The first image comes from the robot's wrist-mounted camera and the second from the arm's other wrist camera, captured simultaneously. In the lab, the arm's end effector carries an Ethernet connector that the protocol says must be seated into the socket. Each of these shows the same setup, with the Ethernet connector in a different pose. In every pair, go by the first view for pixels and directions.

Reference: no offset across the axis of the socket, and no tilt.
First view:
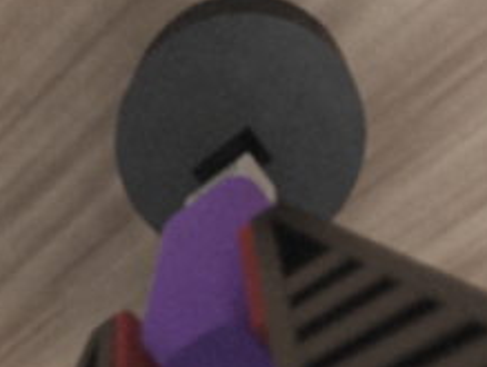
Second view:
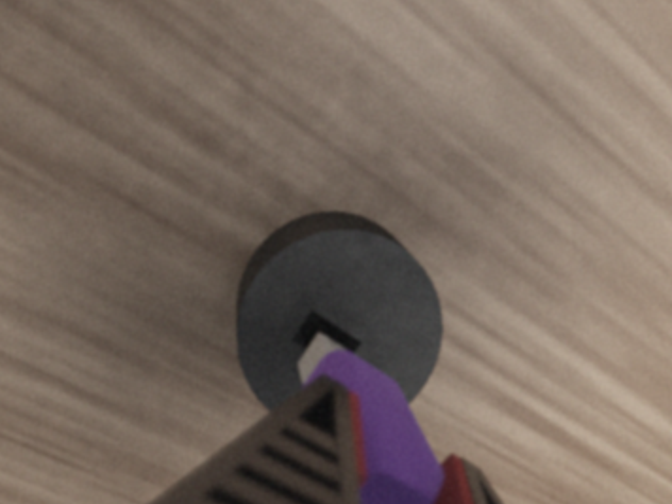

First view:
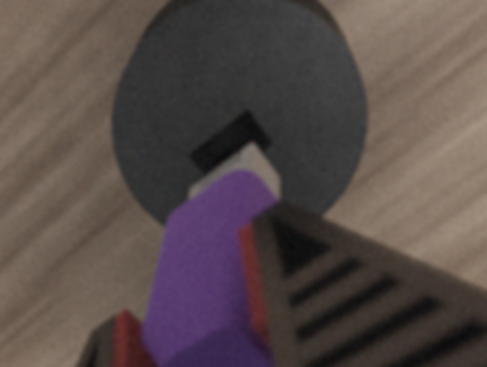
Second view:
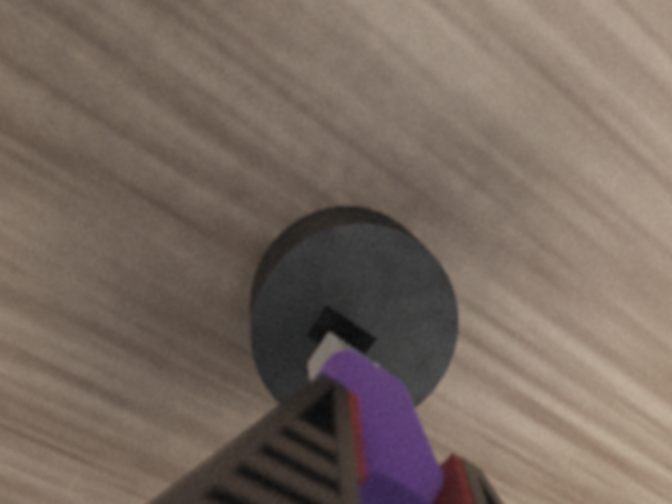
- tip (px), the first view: (234, 182)
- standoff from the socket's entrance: 0.0109 m

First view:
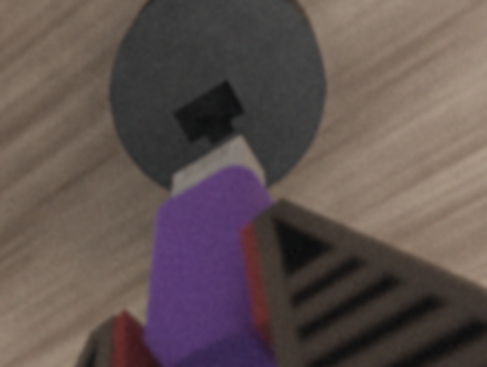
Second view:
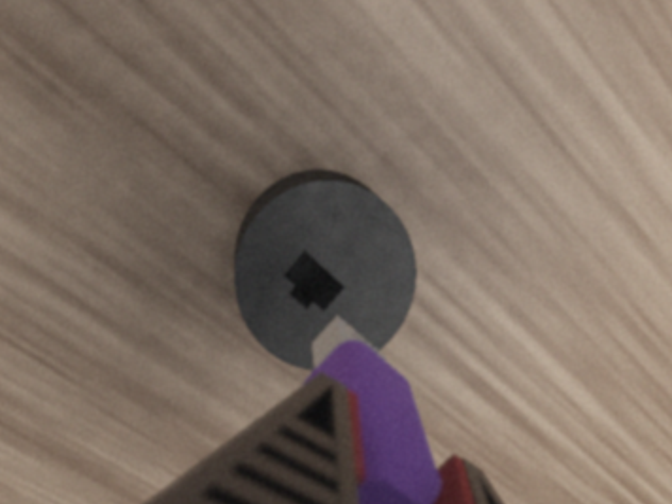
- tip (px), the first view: (218, 172)
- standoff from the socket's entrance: 0.0359 m

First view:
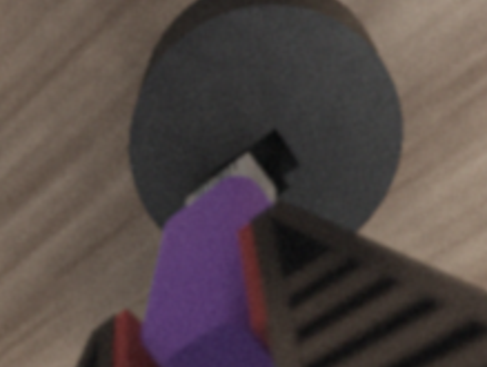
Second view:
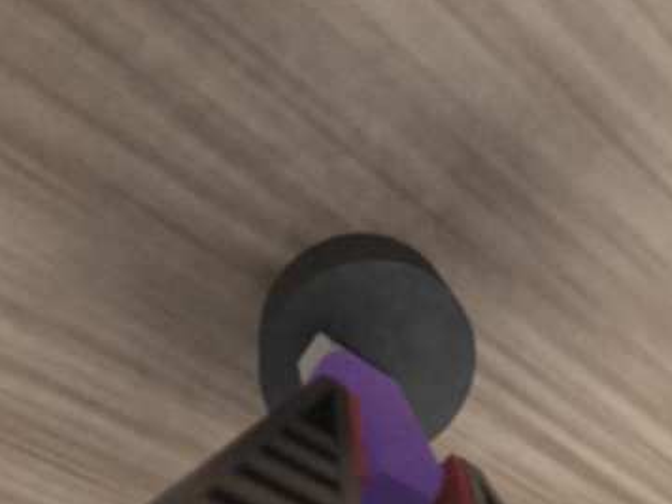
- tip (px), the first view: (229, 192)
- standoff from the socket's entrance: 0.0022 m
